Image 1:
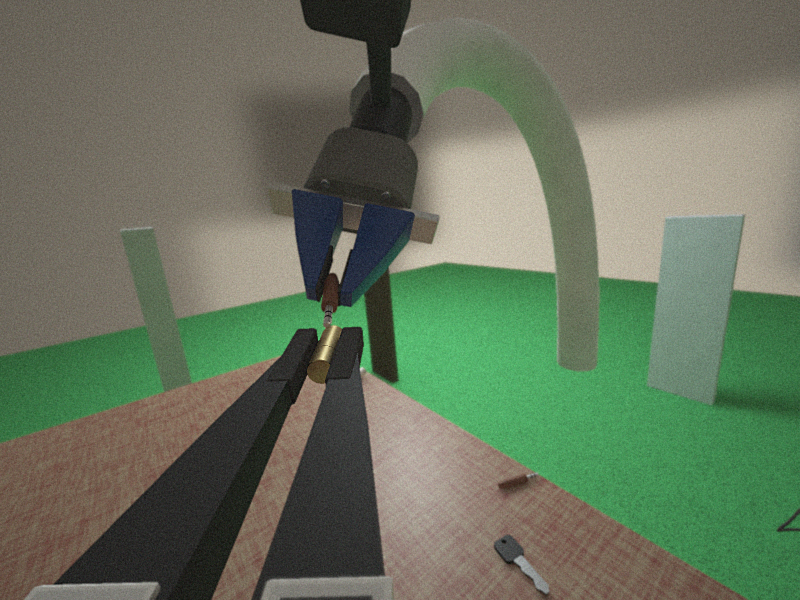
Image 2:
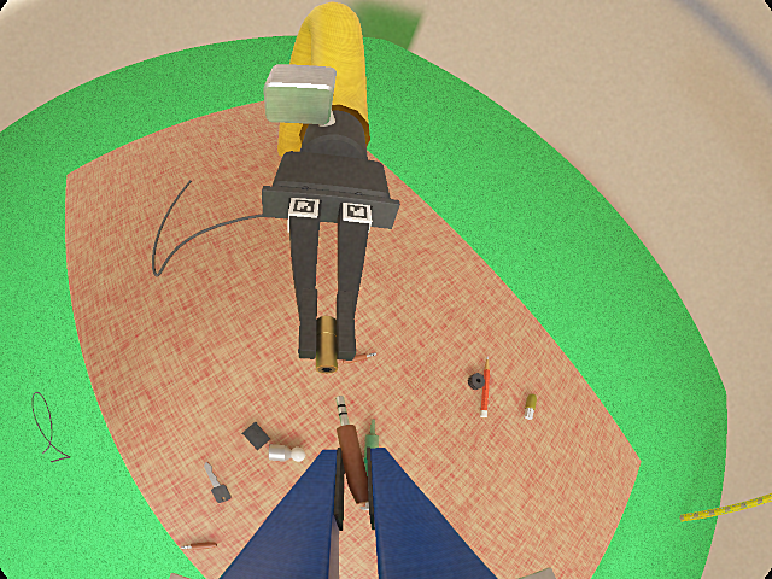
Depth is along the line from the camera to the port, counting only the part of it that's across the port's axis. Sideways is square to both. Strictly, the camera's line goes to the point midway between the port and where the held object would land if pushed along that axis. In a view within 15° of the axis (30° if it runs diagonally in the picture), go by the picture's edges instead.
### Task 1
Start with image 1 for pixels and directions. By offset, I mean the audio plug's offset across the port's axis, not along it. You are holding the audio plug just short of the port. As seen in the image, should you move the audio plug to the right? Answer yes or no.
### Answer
Yes
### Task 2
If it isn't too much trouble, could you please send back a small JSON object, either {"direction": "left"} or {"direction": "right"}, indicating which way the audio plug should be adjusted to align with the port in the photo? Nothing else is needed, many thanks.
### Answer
{"direction": "right"}
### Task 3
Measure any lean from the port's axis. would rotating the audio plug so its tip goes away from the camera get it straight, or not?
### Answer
no
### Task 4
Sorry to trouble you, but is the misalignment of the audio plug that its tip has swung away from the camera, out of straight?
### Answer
Yes
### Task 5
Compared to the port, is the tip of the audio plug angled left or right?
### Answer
Right.
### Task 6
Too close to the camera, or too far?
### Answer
Too far.
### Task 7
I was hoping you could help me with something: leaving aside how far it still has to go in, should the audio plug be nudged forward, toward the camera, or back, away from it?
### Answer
forward
